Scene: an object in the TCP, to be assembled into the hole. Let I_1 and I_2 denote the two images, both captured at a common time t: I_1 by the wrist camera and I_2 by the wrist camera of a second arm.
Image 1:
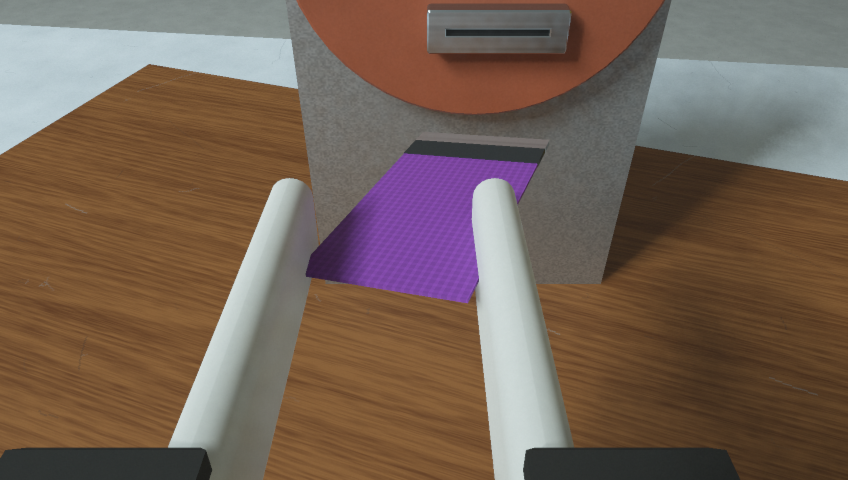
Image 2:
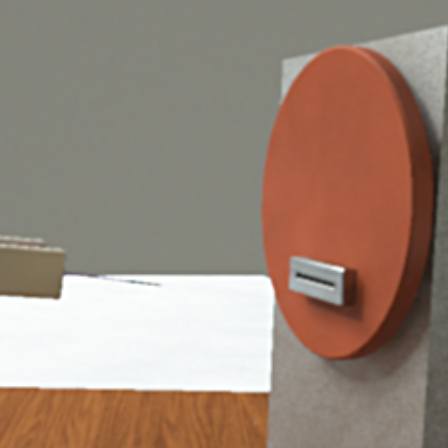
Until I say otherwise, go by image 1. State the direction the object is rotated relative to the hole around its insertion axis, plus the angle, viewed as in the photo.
counterclockwise, 7°
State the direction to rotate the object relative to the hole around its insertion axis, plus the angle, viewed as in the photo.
clockwise, 7°
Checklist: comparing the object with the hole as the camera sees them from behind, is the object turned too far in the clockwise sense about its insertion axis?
No
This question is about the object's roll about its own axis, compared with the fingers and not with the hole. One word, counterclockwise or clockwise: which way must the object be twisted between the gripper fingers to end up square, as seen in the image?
clockwise
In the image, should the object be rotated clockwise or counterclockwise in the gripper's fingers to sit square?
clockwise
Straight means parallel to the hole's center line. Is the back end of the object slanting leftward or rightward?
It slants leftward.
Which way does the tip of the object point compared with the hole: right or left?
Right
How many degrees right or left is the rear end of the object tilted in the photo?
19° left.
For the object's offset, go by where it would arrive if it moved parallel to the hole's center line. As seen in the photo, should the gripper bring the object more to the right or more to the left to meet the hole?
It should bring it more to the right.
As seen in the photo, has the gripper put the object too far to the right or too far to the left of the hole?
It has put it too far to the left.
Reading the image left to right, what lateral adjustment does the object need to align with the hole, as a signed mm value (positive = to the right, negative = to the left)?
+7 mm
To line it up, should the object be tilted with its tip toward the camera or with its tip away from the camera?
Tilt it 10° with its tip toward the camera.
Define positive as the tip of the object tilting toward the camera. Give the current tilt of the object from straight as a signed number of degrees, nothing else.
-10
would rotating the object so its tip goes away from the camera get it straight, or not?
no
